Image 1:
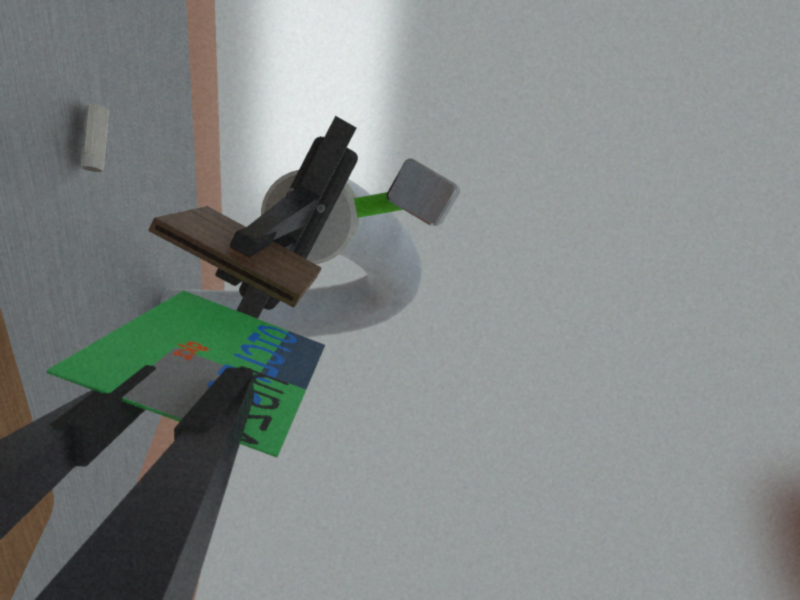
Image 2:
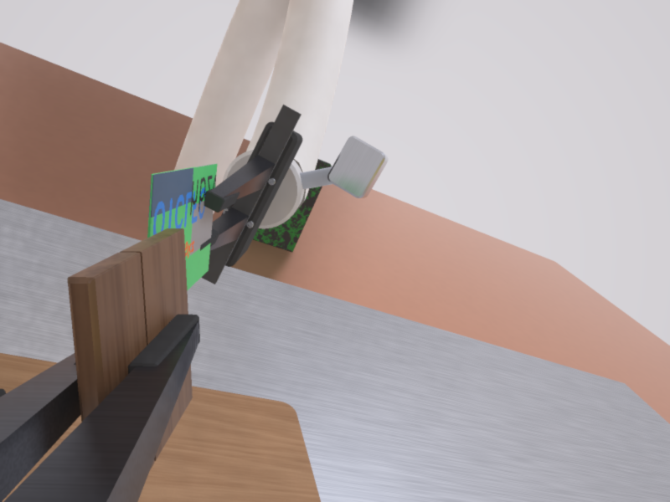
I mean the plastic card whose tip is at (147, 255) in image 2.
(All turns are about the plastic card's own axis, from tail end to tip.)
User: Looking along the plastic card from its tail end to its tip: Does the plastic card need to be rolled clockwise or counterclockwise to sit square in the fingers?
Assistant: counterclockwise

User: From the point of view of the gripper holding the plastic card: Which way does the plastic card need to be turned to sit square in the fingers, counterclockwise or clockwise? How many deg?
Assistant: 20 deg counterclockwise

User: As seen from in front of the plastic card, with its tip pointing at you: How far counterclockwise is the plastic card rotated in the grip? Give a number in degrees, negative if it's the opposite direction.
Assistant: 20
